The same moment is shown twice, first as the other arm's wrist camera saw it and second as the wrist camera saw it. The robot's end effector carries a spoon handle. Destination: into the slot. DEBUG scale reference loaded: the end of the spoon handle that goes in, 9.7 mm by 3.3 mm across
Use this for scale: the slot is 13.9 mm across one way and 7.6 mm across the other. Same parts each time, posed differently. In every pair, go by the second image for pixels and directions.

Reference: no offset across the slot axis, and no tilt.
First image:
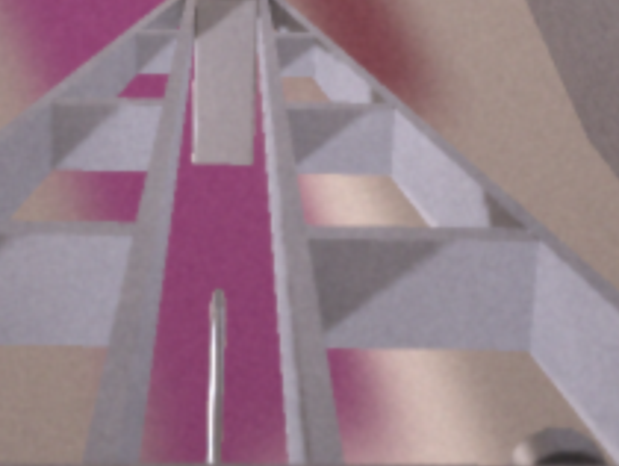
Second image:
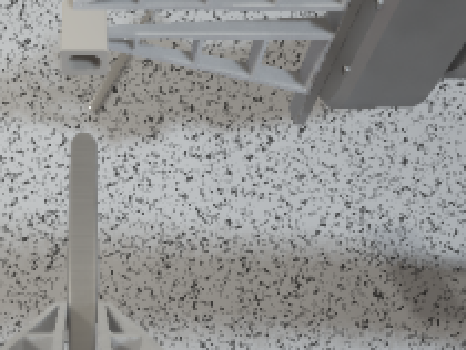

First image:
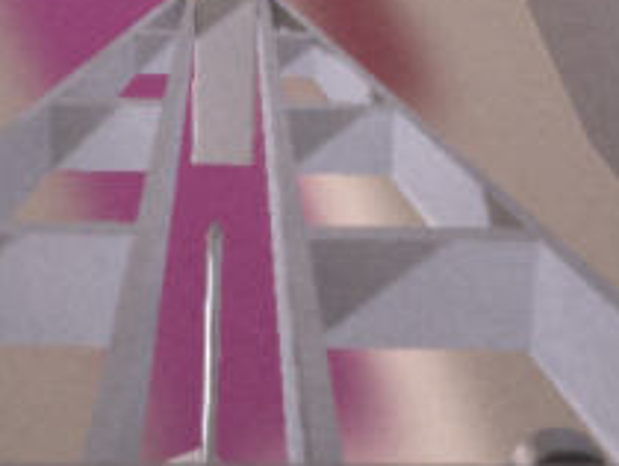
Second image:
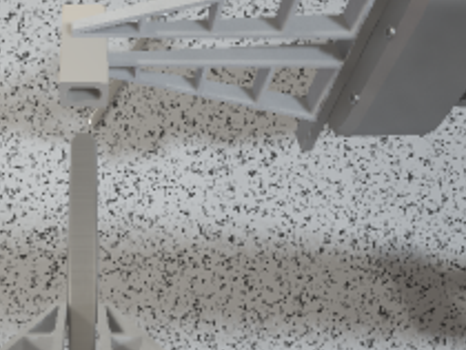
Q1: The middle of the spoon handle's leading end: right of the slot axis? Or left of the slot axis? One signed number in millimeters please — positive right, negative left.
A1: 0.1
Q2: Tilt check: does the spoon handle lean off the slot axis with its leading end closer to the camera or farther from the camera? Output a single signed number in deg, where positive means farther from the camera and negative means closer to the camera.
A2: 0
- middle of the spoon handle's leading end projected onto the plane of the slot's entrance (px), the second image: (83, 92)

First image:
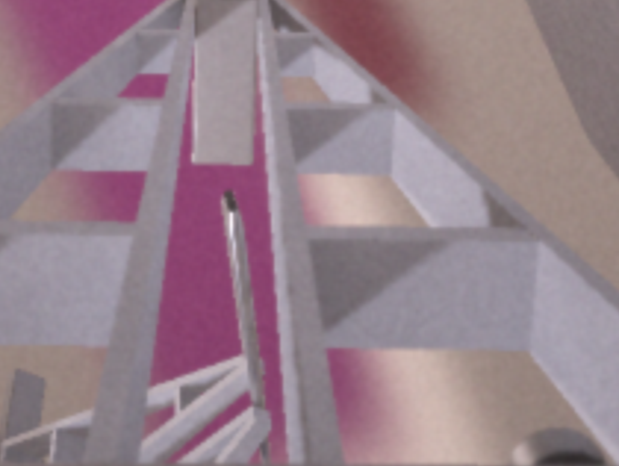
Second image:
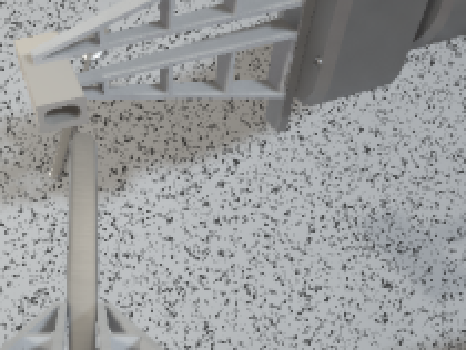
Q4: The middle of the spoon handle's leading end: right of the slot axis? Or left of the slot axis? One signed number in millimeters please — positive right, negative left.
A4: 4.5
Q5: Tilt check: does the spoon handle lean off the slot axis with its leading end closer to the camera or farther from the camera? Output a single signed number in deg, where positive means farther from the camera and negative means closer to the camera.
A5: -4
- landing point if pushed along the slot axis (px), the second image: (76, 116)

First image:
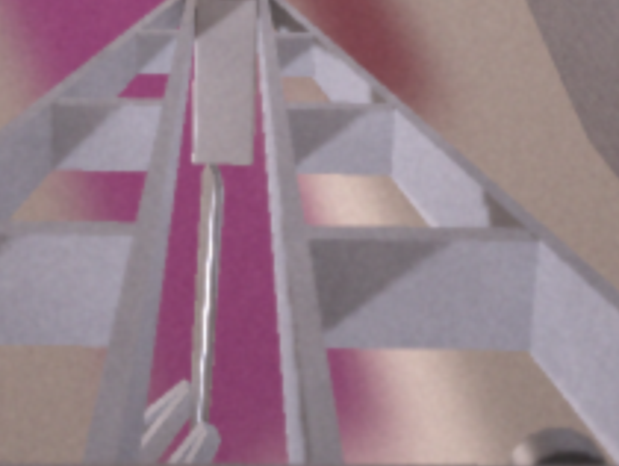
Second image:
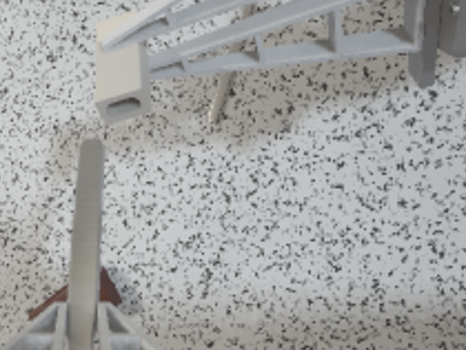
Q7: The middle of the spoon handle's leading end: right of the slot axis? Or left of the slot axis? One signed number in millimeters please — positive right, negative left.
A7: -11.5
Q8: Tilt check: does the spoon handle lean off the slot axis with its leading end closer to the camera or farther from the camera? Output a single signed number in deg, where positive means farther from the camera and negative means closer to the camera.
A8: 1
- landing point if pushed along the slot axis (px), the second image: (93, 112)
